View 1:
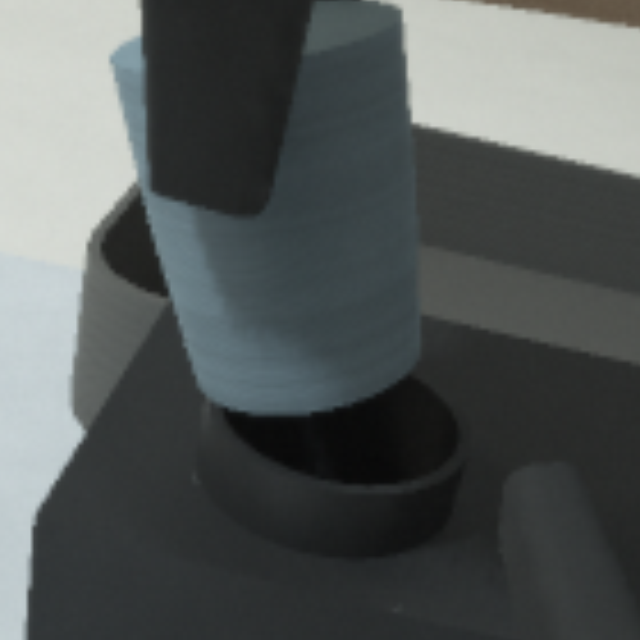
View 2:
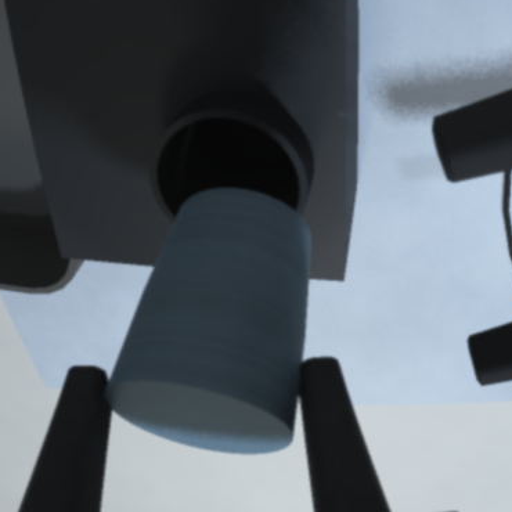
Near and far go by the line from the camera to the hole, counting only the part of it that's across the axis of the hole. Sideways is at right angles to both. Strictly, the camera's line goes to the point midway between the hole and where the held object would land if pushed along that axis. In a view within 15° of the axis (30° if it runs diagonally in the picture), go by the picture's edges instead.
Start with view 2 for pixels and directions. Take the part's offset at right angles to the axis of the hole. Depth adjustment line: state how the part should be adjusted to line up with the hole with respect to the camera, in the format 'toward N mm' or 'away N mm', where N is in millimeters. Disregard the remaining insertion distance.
toward 2 mm
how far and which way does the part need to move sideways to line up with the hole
7 mm left
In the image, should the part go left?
Yes
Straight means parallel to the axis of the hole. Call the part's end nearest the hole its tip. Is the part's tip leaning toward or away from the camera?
It's leaning toward the camera.
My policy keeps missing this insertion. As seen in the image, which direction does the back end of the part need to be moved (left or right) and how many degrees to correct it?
Left, 6.5 degrees
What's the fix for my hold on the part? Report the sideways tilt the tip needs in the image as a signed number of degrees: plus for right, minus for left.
6.5°
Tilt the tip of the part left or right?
Right
